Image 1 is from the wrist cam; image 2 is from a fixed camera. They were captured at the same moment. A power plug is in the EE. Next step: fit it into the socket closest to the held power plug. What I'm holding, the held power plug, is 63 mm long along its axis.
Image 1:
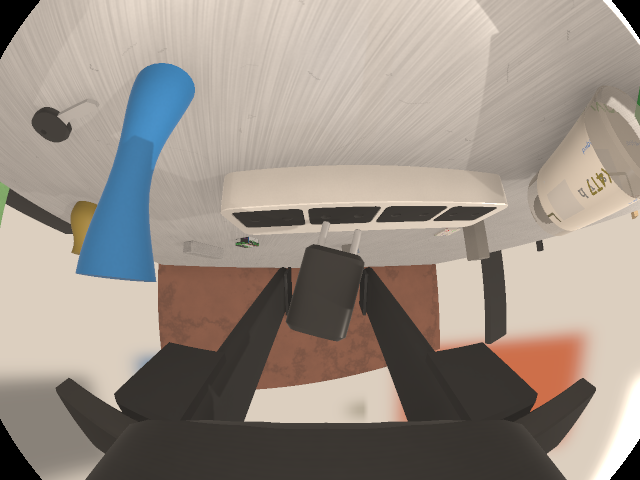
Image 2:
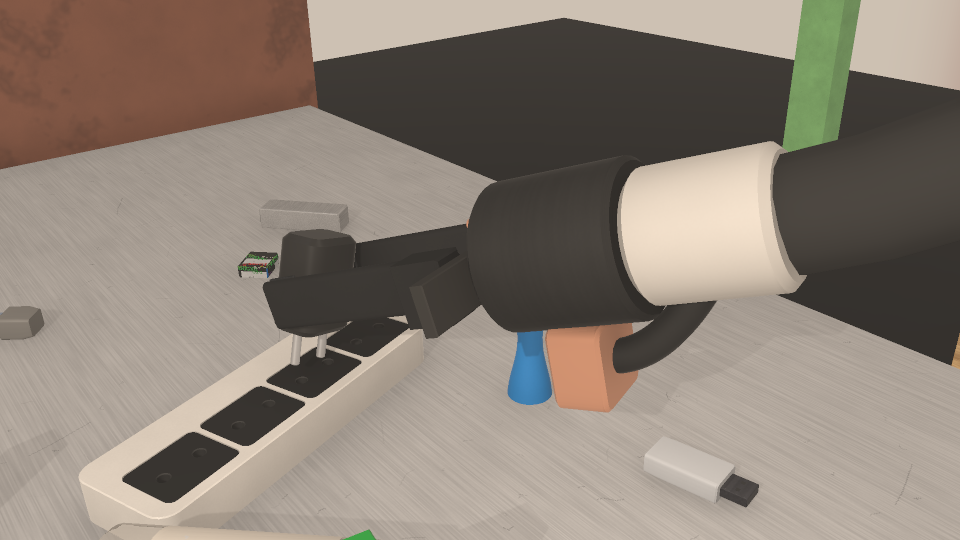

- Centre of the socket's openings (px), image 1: (342, 216)
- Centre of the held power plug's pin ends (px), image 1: (342, 226)
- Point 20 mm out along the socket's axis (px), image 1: (345, 251)
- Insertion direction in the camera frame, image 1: [-0.05, -0.98, 0.21]
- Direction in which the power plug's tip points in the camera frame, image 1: [0.25, -0.94, 0.21]
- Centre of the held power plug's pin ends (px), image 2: (307, 360)
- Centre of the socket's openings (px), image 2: (314, 370)
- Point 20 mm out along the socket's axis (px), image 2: (310, 335)
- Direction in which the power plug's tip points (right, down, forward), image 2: [-0.13, 0.97, 0.19]
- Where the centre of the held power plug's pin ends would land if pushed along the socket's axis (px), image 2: (308, 368)
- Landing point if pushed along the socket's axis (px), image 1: (342, 218)
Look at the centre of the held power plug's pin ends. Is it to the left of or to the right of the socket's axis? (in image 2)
Left
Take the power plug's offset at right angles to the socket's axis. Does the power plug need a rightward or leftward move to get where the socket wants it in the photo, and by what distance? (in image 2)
Rightward, 3 mm
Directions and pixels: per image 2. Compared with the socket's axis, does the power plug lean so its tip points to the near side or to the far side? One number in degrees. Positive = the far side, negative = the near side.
-13
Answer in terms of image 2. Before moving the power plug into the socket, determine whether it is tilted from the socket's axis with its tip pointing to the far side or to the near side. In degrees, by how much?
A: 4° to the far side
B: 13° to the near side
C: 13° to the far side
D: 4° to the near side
B
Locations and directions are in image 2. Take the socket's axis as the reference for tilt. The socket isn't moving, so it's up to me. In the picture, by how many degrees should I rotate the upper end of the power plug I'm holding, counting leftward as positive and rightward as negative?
12°
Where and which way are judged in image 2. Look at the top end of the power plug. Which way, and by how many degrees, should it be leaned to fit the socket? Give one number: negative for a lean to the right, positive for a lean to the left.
+12°
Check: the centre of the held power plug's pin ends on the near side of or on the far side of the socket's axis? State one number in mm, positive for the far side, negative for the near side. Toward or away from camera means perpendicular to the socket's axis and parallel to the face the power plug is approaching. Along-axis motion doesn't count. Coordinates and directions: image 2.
3
